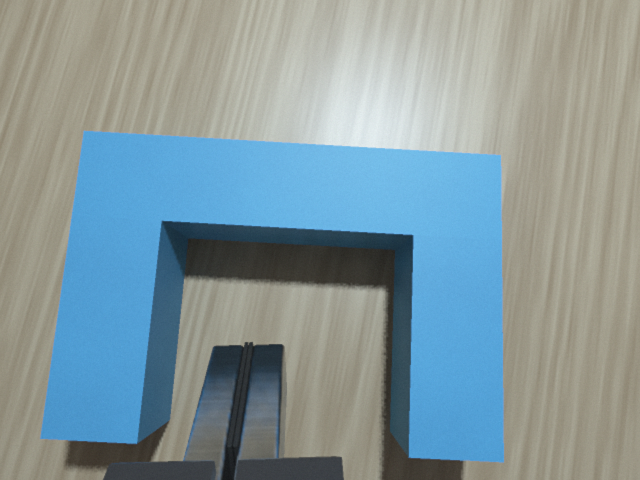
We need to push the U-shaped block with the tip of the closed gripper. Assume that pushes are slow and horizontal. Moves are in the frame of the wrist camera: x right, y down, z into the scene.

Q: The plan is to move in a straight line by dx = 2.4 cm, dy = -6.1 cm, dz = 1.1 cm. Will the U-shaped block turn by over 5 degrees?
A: No

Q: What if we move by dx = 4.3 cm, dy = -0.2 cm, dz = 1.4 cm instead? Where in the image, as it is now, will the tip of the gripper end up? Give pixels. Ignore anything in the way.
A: (417, 343)

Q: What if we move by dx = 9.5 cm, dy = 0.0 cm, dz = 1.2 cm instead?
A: (610, 354)

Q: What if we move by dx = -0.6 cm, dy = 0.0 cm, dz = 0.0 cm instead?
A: (226, 365)

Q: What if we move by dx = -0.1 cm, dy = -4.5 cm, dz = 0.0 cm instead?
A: (248, 179)
